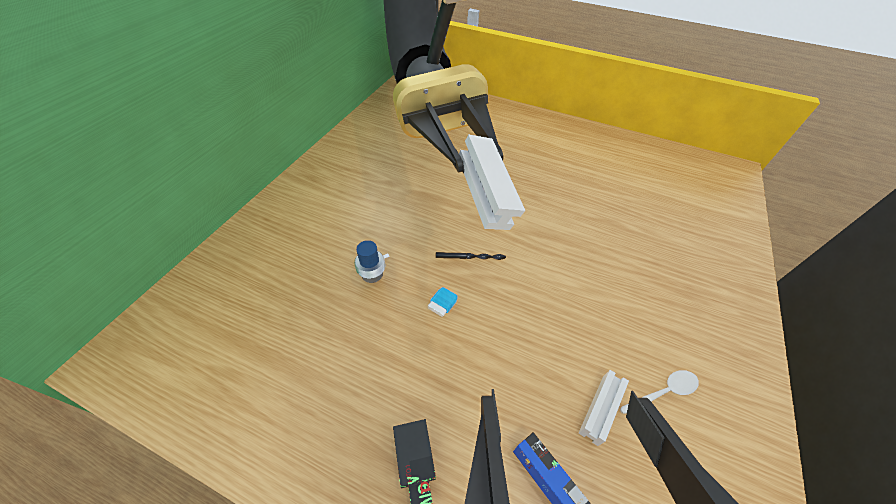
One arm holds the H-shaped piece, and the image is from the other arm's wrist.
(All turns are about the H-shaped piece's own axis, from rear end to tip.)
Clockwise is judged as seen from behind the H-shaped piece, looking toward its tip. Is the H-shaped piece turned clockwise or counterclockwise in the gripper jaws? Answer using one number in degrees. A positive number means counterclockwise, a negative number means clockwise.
26
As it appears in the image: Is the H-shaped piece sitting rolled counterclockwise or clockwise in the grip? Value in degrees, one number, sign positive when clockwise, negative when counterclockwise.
26
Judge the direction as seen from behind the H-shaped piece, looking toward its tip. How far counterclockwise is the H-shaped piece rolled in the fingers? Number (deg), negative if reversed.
26
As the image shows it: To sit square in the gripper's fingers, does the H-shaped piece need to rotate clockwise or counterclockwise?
Counterclockwise
